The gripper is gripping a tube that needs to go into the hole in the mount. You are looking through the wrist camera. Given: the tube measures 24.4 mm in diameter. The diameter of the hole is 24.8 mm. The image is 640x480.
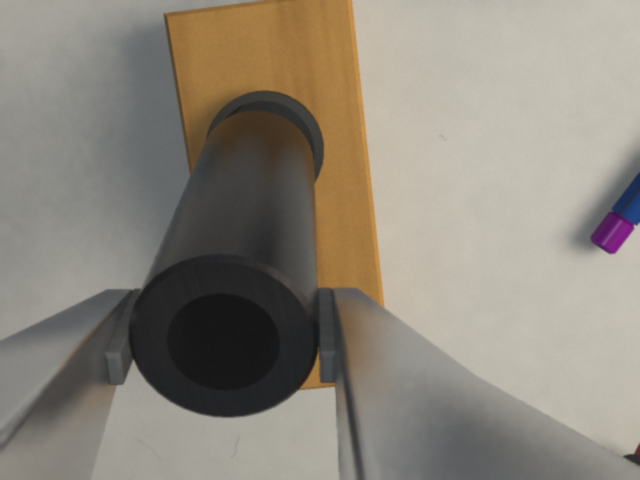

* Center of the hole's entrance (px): (264, 152)
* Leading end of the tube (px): (257, 166)
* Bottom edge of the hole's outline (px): (264, 201)
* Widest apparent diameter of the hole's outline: 102 px
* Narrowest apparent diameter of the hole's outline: 99 px
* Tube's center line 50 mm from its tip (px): (237, 268)
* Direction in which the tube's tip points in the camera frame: [-0.02, -0.41, 0.91]
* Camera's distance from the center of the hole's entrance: 18.3 cm
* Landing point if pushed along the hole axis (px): (267, 152)
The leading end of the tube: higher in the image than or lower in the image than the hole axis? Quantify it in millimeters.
Lower, 0.1 mm
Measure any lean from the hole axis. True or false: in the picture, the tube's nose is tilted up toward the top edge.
True
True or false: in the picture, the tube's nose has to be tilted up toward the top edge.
False
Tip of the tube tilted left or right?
Left
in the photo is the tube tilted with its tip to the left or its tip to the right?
left
